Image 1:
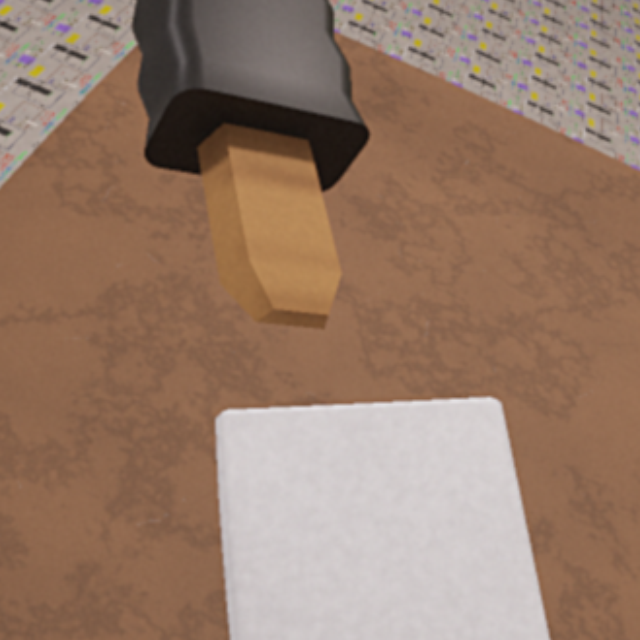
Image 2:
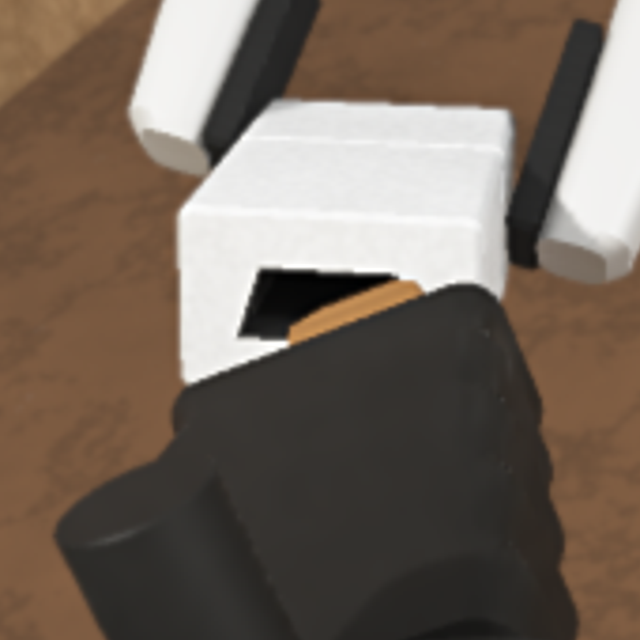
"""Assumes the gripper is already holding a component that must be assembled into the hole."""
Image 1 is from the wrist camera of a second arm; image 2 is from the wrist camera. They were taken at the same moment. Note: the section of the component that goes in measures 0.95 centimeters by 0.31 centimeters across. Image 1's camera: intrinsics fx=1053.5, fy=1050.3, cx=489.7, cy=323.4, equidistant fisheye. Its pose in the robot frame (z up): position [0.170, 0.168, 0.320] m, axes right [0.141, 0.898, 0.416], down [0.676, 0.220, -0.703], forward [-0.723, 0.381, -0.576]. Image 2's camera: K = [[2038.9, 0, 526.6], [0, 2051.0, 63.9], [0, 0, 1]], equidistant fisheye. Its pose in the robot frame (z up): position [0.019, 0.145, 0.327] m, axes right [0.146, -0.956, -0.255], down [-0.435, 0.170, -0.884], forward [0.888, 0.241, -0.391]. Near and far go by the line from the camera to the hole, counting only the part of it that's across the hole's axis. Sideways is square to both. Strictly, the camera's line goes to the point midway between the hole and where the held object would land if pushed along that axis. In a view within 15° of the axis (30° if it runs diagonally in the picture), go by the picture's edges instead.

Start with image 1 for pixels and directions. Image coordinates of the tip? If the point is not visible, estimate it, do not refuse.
(296, 318)
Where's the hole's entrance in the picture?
(352, 442)
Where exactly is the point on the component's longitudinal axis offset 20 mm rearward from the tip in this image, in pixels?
(253, 116)
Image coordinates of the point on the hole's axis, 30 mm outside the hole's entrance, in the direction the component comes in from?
(317, 127)
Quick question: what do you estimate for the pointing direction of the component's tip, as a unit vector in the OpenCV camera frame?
[0.28, 0.83, -0.48]
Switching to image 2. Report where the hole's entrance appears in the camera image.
(328, 307)
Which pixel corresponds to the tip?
(364, 308)
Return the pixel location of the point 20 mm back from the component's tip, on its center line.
(355, 439)
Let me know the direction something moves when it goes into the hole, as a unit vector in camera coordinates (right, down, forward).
[0.06, -0.20, 0.98]
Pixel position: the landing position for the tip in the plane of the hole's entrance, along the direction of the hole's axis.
(383, 264)
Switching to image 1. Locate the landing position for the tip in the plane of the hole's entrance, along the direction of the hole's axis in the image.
(306, 425)
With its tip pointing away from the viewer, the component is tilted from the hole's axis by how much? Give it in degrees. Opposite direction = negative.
1
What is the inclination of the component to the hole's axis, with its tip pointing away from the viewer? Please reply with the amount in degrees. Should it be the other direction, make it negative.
1
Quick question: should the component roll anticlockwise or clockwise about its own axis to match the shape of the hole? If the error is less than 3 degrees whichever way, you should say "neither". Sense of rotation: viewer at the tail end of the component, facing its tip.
Clockwise
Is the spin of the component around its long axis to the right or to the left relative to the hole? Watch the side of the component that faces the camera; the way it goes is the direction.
Right
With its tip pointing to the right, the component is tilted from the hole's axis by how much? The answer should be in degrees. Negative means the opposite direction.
6
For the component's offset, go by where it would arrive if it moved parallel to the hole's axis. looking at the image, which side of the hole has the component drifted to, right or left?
left
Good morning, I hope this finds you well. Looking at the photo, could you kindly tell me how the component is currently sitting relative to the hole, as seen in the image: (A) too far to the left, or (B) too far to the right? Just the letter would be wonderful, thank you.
A
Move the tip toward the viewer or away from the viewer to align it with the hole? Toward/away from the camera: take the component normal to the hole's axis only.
Away
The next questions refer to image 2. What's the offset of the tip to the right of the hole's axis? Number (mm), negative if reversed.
2.0
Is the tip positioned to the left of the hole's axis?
No
